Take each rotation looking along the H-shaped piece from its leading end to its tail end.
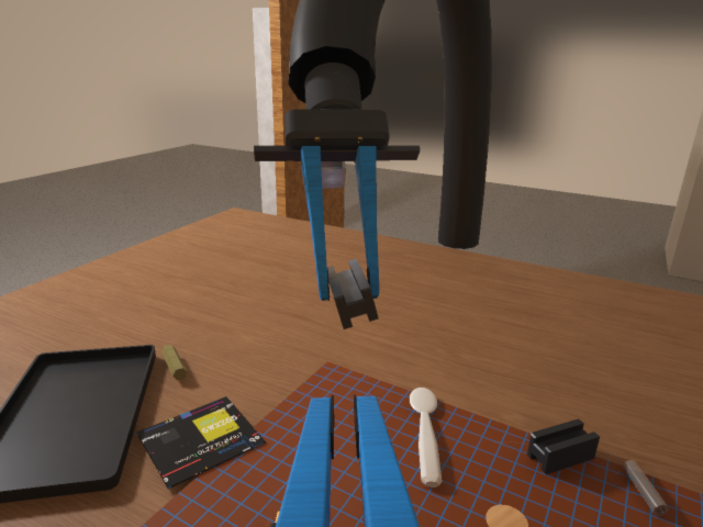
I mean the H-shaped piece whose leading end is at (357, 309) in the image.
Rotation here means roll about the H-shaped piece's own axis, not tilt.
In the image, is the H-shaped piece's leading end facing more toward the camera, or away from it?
Toward

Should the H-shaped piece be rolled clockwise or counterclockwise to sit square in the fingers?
Clockwise
